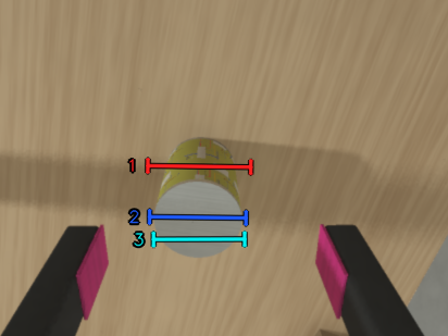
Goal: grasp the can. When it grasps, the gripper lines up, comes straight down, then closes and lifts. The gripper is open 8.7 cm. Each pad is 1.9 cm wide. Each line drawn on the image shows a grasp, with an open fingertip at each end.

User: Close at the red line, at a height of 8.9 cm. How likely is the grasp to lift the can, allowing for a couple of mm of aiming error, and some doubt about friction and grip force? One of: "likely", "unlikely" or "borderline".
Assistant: unlikely
